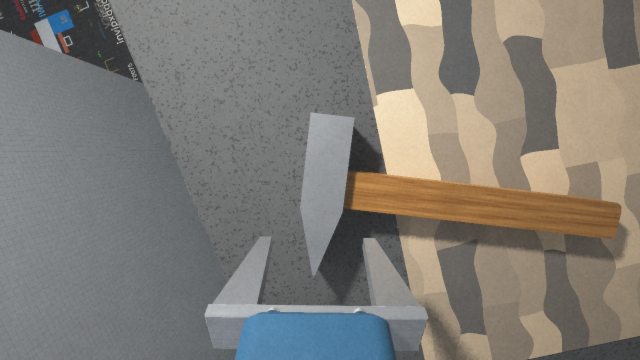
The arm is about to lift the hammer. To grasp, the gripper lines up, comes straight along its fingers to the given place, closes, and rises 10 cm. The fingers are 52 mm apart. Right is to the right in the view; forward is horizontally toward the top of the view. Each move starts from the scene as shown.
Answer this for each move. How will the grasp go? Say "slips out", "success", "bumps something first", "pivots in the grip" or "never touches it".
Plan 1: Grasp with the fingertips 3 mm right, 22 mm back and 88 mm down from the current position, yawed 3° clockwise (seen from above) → bumps something first
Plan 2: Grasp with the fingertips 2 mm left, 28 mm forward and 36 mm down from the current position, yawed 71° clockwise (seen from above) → bumps something first
